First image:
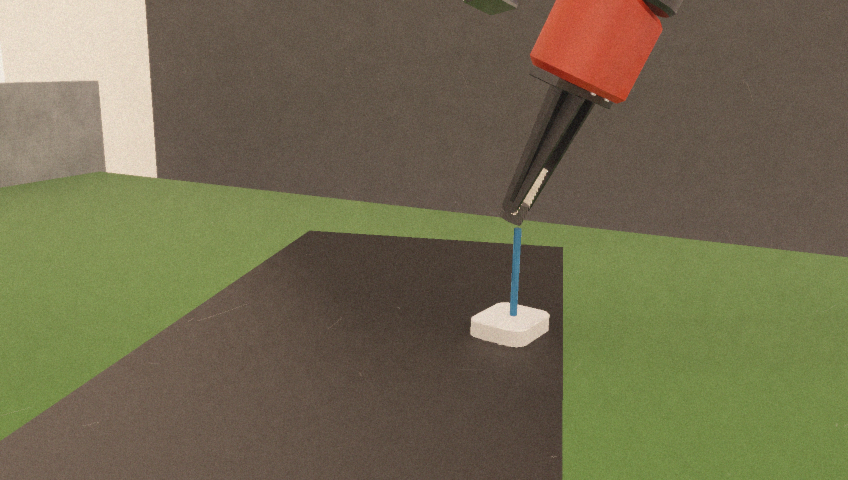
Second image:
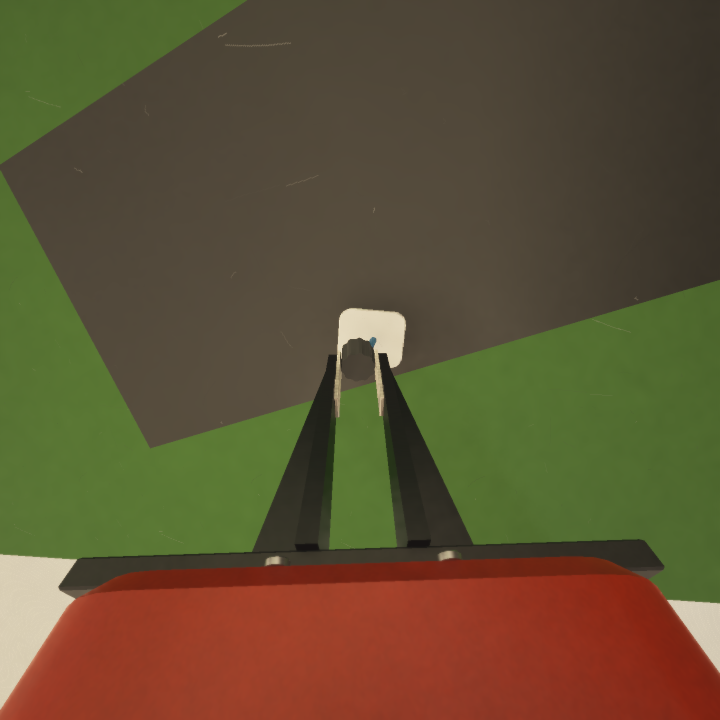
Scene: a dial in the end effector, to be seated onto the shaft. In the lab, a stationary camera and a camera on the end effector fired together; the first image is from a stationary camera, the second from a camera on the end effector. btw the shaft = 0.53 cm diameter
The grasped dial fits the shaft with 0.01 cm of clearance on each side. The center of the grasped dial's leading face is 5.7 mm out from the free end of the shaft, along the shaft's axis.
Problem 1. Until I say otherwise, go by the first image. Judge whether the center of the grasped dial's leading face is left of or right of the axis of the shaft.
Left

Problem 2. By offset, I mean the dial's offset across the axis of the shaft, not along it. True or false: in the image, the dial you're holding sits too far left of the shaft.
True

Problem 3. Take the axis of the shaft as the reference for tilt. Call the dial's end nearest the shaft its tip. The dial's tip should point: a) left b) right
b

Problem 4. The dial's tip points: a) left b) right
a
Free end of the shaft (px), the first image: (517, 228)
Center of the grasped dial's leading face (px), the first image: (509, 219)
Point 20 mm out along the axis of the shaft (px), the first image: (519, 200)
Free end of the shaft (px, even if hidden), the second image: (362, 359)
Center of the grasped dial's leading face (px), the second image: (357, 351)
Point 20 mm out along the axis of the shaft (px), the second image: (357, 369)
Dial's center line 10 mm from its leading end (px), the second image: (357, 362)
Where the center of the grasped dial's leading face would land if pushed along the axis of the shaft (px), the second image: (359, 349)
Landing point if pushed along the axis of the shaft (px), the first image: (509, 227)
